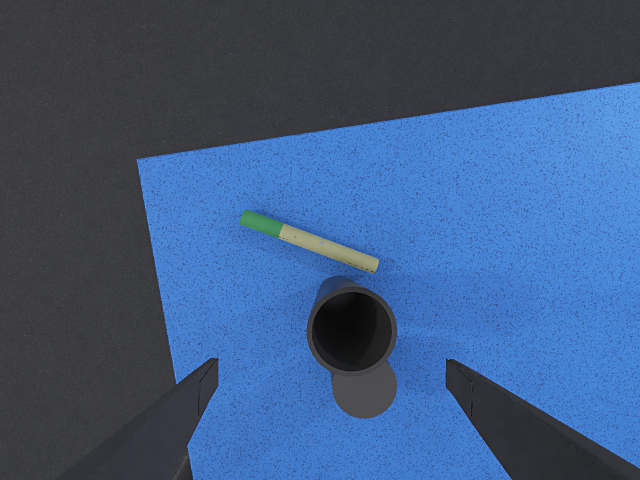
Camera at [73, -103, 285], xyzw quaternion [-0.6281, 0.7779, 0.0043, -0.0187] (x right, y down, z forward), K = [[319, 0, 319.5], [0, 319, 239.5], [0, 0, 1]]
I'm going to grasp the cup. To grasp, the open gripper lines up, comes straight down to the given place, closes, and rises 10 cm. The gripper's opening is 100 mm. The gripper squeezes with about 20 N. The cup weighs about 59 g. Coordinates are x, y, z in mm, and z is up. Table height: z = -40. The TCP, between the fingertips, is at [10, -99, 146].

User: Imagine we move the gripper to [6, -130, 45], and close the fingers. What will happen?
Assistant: It's held firmly, and lifts cleanly.
